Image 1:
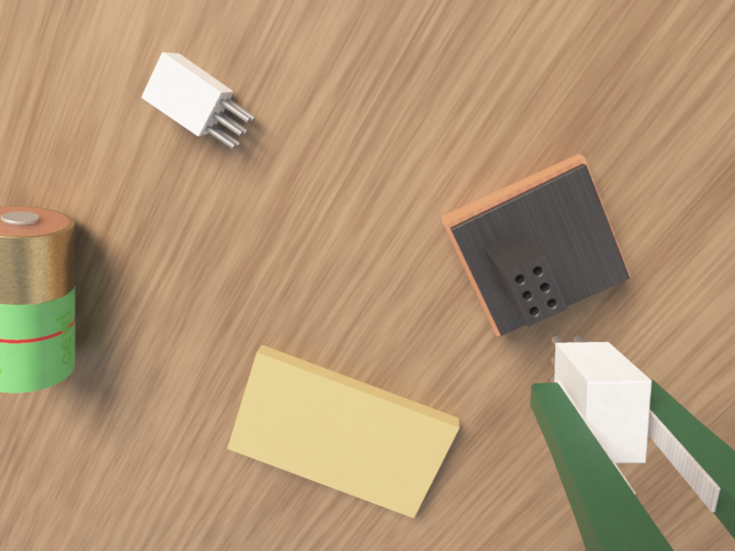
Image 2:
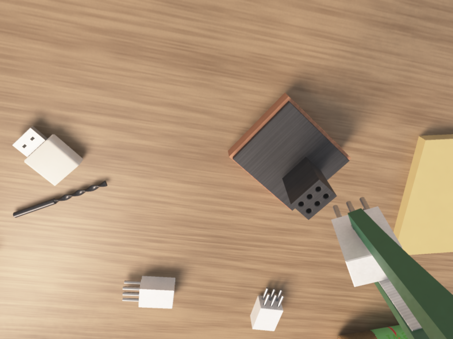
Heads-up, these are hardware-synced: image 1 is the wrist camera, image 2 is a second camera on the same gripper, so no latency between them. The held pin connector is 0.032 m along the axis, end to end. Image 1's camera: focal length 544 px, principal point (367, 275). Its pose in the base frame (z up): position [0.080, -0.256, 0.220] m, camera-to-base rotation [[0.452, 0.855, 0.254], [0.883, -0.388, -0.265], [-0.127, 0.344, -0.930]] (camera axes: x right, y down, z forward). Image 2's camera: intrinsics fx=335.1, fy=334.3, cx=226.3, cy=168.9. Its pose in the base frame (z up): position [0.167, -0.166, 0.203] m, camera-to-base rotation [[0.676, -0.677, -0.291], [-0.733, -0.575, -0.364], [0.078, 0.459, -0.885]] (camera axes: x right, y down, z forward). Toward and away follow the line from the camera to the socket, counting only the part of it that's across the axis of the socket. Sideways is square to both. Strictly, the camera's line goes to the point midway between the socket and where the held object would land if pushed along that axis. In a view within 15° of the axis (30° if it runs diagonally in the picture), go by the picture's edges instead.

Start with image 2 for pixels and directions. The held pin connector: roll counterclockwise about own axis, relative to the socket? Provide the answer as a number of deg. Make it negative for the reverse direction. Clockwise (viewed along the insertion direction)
-24
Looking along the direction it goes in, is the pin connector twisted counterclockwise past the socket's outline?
No.
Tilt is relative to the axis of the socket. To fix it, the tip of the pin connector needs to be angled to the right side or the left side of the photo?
It needs to be angled to the left side.
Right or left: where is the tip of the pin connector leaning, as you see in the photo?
right
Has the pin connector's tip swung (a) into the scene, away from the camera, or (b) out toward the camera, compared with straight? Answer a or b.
b
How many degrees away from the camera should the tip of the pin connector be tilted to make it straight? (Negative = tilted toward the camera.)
2°
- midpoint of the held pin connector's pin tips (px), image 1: (565, 359)
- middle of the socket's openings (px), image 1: (536, 291)
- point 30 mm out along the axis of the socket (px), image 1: (576, 336)
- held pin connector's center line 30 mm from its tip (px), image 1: (612, 417)
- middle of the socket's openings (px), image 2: (313, 200)
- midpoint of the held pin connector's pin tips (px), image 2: (350, 208)
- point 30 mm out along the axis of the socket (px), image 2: (332, 239)
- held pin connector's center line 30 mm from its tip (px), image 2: (375, 262)
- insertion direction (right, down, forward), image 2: [0.02, -0.38, 0.92]
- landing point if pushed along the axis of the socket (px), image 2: (336, 187)
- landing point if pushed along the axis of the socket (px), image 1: (542, 329)
